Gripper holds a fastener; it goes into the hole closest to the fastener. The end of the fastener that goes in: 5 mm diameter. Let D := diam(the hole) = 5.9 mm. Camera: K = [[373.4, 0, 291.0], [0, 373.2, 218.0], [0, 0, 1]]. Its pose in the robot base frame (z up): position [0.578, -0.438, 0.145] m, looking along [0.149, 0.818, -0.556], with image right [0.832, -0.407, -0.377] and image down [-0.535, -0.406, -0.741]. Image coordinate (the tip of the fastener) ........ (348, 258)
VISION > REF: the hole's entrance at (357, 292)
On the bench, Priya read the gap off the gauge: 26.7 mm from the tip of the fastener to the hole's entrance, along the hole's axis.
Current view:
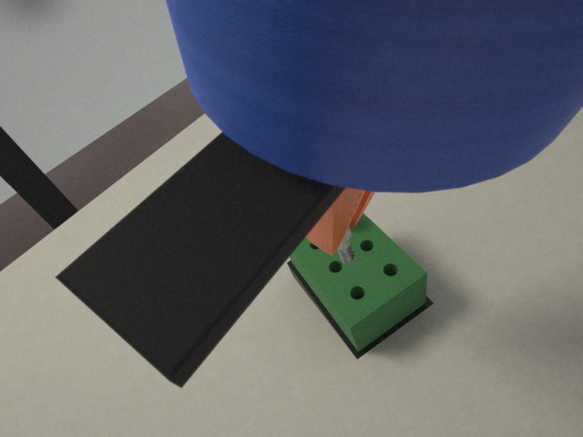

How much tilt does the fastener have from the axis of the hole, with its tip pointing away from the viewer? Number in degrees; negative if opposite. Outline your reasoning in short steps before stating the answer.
Tip at (348, 258)
10 mm back along its center line: (342, 243)
If it were straight, that would be at (343, 242)
The difference has a component of 1.1 px toward the viewer
At about 2.52 px/mm, that's 1.1 / 2.52 = 0.4 mm
Its tail end leans asin(0.4 / 10) = 2° that way, so its tip points away from the viewer
So: +2
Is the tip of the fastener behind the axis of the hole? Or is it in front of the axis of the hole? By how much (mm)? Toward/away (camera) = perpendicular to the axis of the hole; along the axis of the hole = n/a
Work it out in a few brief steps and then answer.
Tip at (348, 258), hole at (357, 292)
Gap along the axis ≈ 26.7 mm
Pushed straight in, it lands at (357, 292)
Its miss has a component of 0.0 px away from the viewer
Scale that way ≈ 2.27 px/mm
Offset = 0.0 / 2.27 = 0.0 mm
So: 0.0 mm
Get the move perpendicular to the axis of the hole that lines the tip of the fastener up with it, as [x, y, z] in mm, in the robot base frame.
[0.0, 0.0, 0.0]
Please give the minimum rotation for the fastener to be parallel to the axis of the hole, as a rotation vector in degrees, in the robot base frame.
[-1, 3, 1]
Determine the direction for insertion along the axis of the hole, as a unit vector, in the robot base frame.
[0.00, 0.27, -0.96]
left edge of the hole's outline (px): (350, 294)
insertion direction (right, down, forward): [0.25, 0.60, 0.75]
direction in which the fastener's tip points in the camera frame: [0.29, 0.56, 0.78]
